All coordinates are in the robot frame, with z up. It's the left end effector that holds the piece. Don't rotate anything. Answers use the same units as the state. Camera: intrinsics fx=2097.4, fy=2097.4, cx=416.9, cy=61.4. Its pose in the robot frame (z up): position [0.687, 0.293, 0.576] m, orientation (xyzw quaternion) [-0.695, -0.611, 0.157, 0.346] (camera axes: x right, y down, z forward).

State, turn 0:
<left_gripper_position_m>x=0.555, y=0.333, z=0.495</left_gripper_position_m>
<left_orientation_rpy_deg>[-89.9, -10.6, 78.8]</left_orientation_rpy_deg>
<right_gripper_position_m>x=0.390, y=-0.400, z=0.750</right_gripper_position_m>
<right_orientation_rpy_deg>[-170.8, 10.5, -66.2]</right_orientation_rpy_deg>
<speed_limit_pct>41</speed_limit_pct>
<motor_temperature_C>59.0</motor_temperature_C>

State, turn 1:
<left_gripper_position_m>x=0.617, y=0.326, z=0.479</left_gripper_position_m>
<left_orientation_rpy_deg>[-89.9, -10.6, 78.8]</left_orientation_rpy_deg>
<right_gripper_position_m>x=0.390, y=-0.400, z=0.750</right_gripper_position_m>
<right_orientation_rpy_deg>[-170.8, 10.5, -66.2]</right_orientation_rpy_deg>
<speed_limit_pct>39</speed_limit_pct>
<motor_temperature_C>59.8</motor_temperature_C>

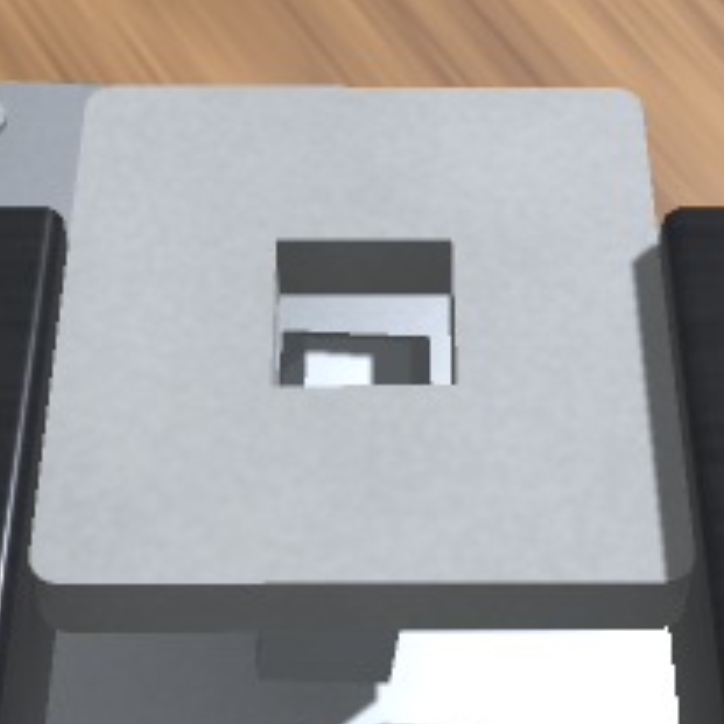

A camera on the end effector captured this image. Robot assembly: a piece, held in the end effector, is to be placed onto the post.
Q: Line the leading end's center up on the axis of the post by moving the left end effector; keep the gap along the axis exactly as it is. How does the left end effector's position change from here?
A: x=0.000, y=0.000, z=0.000

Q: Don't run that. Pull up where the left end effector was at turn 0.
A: x=0.555, y=0.333, z=0.495

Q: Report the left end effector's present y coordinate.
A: 0.326 m
